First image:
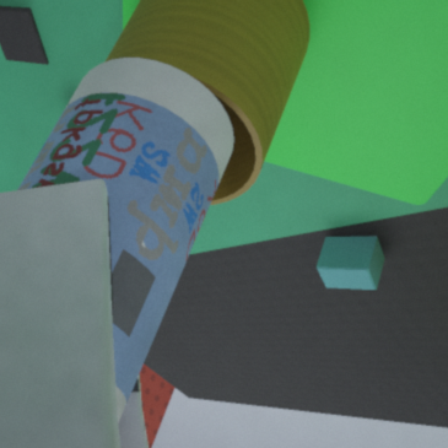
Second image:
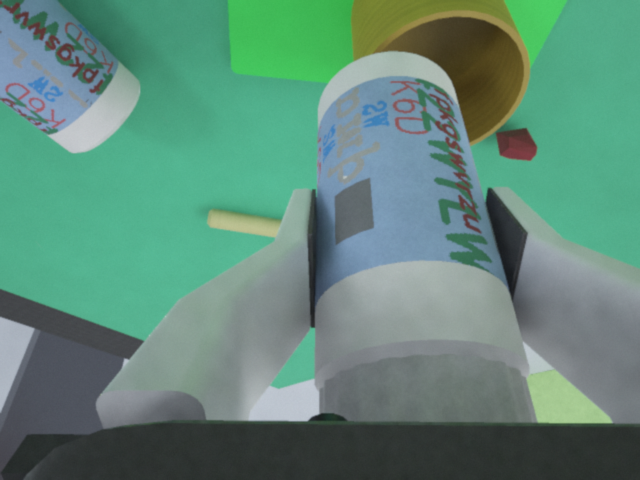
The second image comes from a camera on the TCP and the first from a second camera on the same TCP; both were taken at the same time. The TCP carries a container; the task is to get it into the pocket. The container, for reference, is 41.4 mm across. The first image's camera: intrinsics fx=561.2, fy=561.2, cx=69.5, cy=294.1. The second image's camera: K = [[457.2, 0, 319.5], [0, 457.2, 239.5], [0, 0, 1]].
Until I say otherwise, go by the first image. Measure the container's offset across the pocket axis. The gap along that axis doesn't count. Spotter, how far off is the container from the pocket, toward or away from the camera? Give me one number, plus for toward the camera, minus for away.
+17.5 mm
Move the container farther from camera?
Yes
